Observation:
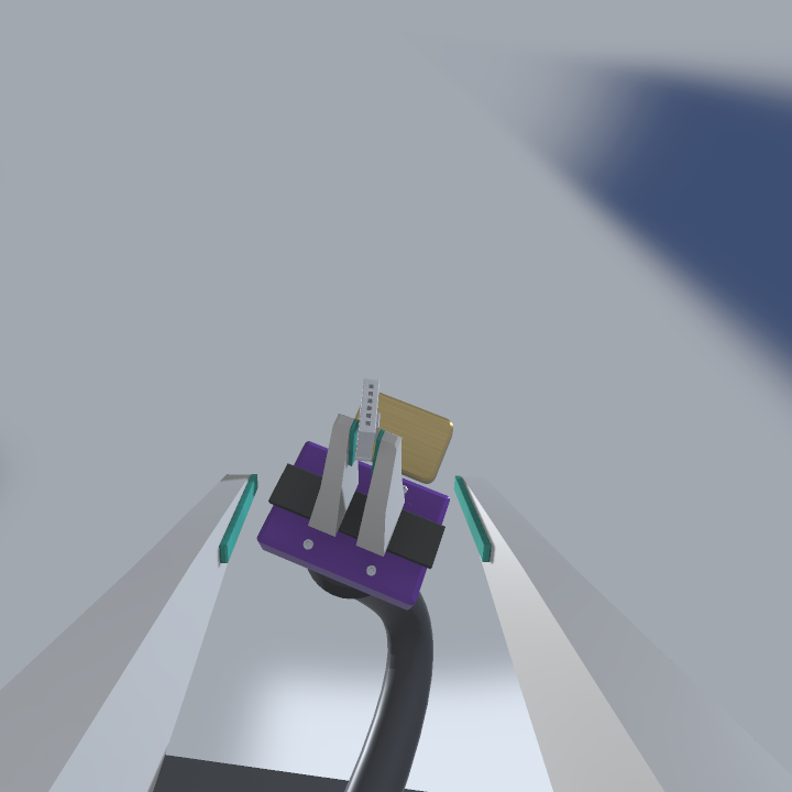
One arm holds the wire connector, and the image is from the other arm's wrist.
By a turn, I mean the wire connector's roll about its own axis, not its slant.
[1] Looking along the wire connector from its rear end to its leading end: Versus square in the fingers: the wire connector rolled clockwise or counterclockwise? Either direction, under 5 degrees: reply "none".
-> Clockwise

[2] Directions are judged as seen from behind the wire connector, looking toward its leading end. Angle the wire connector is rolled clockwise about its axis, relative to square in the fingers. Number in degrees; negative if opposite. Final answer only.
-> 18
